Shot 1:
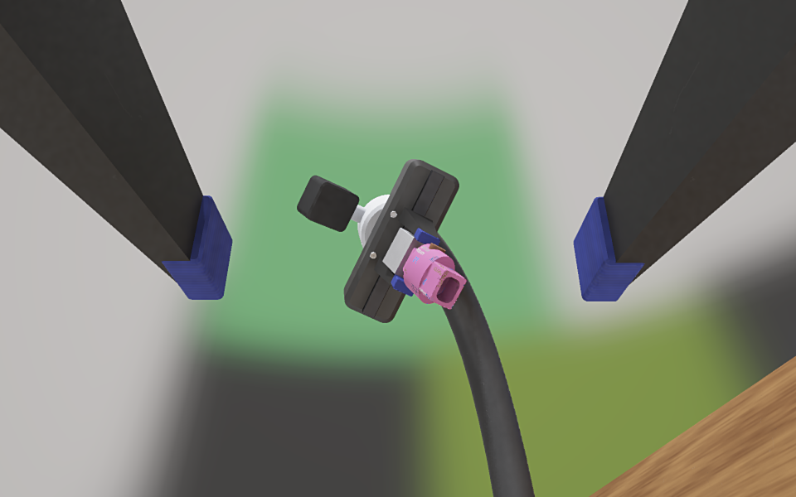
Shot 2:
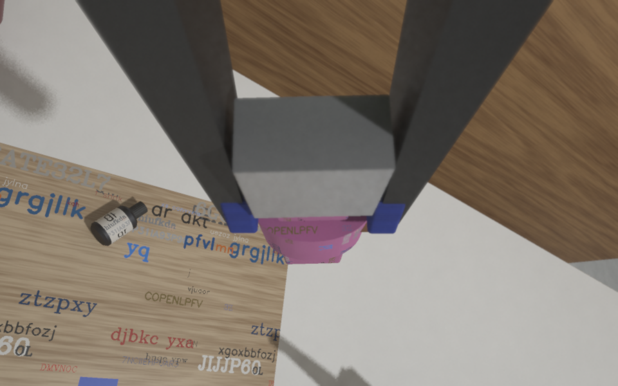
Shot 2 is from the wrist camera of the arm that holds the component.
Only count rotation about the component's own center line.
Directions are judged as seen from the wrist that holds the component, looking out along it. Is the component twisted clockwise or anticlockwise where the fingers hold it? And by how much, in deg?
Anticlockwise, 2°
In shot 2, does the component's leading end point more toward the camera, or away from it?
Away
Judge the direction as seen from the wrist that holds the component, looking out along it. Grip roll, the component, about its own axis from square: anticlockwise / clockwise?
Anticlockwise
